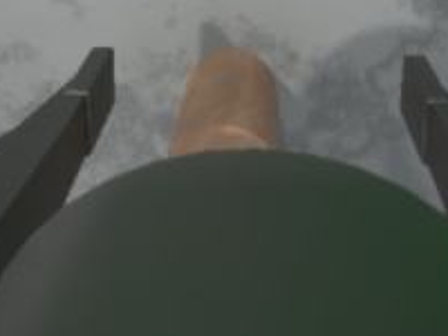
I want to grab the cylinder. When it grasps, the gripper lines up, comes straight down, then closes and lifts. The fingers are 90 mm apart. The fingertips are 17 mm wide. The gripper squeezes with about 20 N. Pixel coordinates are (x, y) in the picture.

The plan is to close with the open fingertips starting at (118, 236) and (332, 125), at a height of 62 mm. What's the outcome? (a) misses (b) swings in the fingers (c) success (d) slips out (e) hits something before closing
a
